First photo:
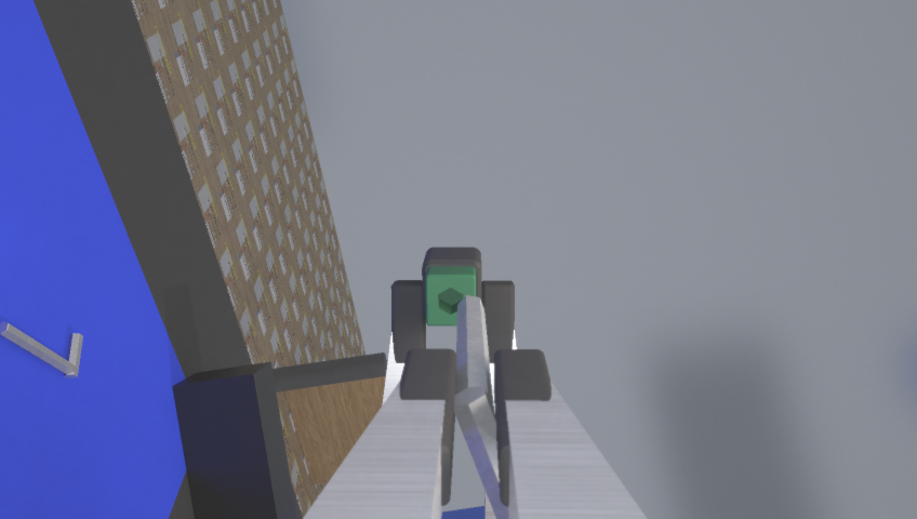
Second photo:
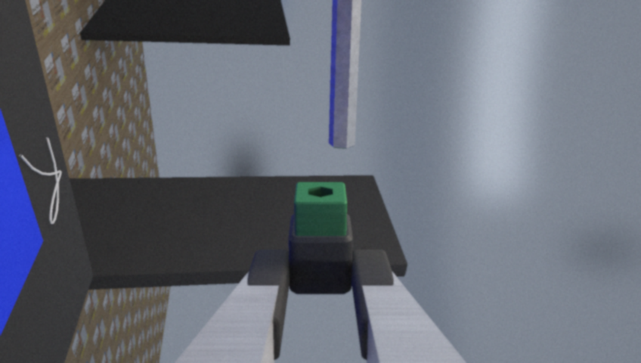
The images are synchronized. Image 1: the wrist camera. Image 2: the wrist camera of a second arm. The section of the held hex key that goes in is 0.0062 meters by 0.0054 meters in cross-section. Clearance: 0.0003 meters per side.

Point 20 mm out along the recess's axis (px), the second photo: (320, 108)

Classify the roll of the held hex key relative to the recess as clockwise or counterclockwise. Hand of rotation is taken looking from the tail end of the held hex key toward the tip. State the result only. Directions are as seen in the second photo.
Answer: Counterclockwise
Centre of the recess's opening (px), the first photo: (450, 301)
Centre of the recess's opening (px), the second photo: (320, 191)
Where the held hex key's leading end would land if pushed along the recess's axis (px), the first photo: (471, 293)

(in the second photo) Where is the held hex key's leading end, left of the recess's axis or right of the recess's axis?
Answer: Right

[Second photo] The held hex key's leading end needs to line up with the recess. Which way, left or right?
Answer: Left
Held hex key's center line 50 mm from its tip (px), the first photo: (474, 402)
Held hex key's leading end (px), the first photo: (470, 307)
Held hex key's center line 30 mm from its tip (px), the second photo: (346, 10)

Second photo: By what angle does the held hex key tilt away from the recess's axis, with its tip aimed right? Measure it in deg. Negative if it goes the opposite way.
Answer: -1

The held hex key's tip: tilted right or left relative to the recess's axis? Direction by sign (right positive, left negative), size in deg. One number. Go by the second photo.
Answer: -1
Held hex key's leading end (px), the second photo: (341, 145)

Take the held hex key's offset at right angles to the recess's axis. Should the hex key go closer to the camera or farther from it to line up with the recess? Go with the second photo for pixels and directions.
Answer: Closer

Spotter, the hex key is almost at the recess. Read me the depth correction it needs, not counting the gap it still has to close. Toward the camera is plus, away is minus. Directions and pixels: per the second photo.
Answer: +2.1 mm
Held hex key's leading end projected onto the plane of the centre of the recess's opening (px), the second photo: (340, 188)
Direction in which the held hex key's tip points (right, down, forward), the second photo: [-0.02, 0.93, 0.36]
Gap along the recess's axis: 10.8 mm
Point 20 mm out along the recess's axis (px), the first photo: (447, 329)
